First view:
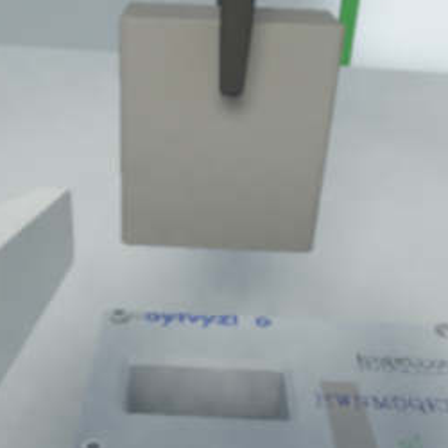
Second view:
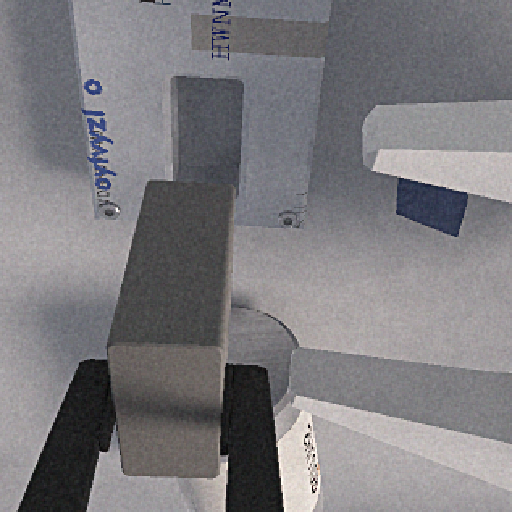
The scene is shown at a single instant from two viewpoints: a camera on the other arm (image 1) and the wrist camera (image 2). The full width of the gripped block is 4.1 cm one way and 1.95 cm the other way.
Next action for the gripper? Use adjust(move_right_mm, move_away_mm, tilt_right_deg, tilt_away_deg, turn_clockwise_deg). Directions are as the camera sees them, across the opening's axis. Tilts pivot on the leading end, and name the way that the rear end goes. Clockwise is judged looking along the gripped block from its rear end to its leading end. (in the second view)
adjust(0.1, -0.3, 0, 0, 0)
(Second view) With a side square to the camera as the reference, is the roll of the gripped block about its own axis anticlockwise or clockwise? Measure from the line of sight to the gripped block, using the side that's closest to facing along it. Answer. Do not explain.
Anticlockwise
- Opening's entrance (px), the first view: (206, 385)
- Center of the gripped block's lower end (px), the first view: (216, 229)
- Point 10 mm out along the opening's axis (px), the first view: (208, 354)
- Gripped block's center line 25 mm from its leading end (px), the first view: (223, 120)
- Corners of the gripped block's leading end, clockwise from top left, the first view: (130, 208), (300, 216), (311, 253), (122, 244)
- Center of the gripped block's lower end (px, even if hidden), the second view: (191, 250)
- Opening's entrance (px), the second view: (206, 145)
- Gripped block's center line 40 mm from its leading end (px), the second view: (171, 392)
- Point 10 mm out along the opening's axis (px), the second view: (203, 165)
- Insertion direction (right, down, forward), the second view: [-0.02, -0.61, 0.79]
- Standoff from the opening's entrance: 44.4 mm
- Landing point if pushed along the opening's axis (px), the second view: (205, 146)
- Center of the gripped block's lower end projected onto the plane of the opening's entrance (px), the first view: (205, 385)
